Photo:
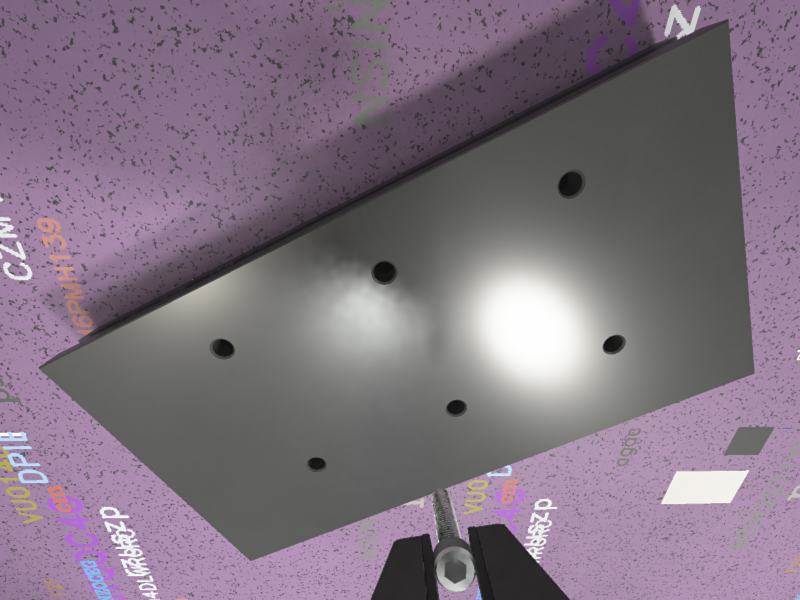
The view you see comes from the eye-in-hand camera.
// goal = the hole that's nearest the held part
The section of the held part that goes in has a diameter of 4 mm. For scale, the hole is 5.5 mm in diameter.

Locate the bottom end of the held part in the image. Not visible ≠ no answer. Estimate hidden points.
(441, 497)
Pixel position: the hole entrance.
(456, 408)
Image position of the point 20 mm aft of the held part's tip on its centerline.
(452, 556)
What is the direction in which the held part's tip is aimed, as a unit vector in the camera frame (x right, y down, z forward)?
[0.03, 0.09, 1.00]
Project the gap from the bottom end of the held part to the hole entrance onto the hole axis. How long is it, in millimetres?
33.8 mm
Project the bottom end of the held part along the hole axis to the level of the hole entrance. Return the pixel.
(423, 393)
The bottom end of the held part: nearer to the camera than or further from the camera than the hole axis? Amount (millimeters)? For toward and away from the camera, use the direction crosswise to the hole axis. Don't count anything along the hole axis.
Nearer, 8.1 mm
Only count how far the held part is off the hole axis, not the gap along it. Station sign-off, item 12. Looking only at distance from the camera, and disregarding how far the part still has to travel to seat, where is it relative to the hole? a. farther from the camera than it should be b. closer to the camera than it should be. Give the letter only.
b
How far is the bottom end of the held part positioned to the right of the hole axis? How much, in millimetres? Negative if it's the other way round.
-8.4
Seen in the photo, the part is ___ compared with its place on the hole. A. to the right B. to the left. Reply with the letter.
B
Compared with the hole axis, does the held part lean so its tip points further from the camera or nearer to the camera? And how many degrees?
Further, 29°
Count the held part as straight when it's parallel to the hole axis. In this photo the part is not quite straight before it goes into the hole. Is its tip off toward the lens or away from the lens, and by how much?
Away from the lens, 29°
